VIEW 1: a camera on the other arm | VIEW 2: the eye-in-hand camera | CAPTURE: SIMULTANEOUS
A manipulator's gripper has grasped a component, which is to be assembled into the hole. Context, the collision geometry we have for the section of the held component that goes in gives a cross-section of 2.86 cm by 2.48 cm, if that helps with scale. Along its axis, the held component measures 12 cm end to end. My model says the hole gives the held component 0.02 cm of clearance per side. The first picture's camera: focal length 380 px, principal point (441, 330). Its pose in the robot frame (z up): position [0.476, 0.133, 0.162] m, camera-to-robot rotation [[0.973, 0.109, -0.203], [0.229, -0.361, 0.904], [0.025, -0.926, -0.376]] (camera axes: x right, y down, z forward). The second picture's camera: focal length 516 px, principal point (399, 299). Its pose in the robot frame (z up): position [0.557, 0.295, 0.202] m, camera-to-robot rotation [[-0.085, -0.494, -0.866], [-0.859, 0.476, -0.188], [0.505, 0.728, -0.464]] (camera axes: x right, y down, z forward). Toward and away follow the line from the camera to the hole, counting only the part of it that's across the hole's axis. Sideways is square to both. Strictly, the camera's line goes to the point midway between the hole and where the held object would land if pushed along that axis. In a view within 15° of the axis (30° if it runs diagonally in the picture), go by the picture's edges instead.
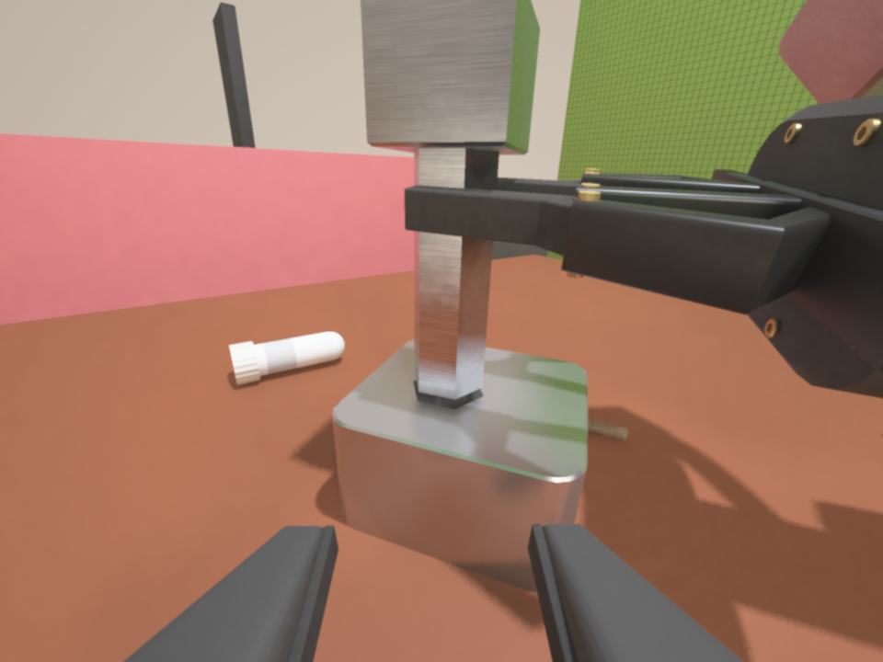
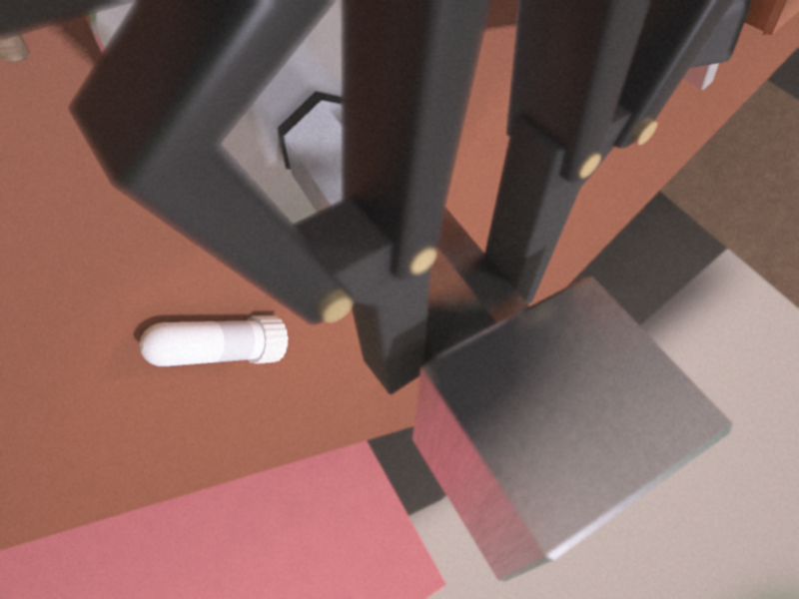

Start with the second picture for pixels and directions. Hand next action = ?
It's lined up and straight, so slide it straight in.
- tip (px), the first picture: (447, 381)
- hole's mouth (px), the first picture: (447, 388)
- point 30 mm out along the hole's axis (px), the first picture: (449, 318)
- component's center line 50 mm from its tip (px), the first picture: (451, 256)
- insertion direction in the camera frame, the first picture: [-0.02, 0.93, 0.38]
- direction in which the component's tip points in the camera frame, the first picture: [-0.02, 0.93, 0.38]
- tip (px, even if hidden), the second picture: (325, 141)
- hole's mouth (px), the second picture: (321, 135)
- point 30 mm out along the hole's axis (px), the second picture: (369, 199)
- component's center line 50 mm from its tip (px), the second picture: (413, 257)
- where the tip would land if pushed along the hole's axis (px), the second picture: (321, 135)
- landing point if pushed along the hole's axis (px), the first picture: (447, 388)
